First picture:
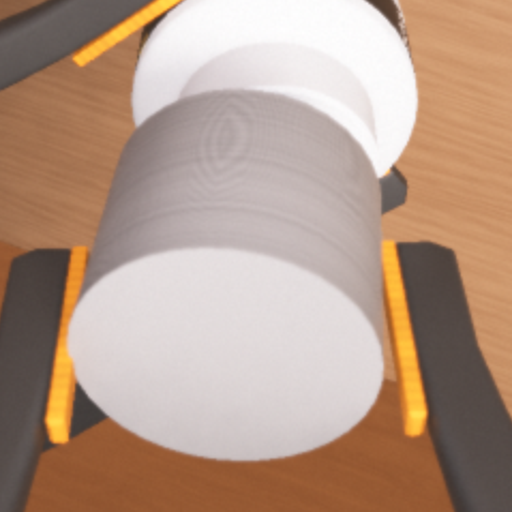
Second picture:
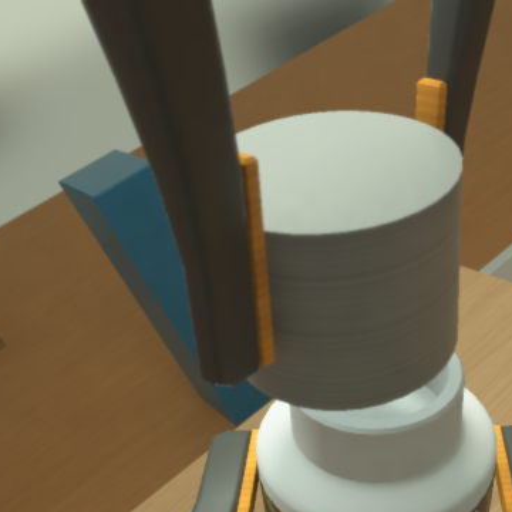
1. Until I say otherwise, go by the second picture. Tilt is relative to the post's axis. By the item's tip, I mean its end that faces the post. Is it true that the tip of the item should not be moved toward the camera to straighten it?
No

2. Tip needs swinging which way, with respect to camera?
Toward the camera.

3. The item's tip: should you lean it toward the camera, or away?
toward

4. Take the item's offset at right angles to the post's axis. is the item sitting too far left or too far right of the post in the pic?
too far left

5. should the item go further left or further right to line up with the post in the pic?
further right

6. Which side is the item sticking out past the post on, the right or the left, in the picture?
left

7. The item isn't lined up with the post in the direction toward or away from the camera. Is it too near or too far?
Too near

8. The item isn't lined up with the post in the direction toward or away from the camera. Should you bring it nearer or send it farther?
Farther

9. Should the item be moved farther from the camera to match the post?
Yes

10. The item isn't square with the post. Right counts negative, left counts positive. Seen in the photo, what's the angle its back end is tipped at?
3°

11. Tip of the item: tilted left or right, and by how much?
Right by 3°

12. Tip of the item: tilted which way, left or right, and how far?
3° to the right
